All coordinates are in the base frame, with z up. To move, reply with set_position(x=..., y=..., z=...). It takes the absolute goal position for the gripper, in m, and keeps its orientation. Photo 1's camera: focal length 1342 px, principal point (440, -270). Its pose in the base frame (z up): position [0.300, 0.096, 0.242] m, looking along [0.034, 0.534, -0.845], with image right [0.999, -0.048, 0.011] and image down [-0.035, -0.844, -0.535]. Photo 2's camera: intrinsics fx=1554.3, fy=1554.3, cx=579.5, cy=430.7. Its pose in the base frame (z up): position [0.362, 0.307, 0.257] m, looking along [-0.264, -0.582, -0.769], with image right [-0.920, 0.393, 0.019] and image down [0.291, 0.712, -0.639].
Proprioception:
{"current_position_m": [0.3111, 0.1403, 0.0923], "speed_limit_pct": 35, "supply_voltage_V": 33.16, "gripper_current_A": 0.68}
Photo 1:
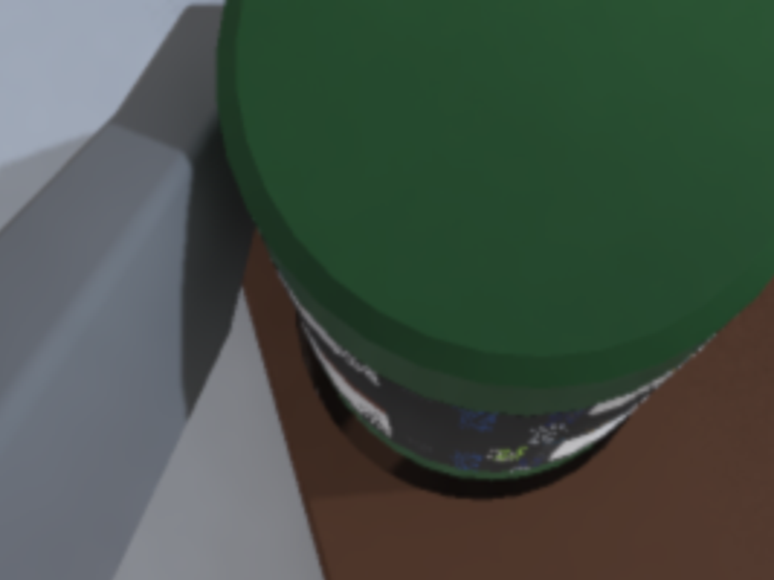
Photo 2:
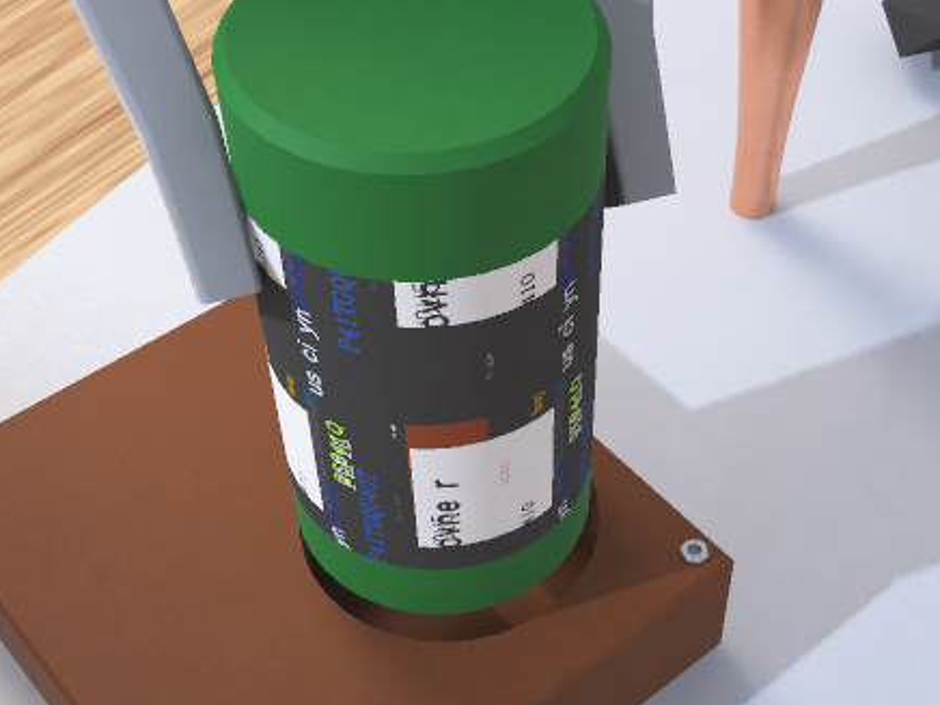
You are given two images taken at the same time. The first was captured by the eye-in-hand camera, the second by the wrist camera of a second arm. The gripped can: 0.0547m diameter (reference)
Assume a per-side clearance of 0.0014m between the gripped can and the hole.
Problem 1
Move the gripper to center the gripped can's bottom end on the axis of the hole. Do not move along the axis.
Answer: set_position(x=0.3100, y=0.1396, z=0.0923)

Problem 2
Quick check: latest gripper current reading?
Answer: 0.68 A
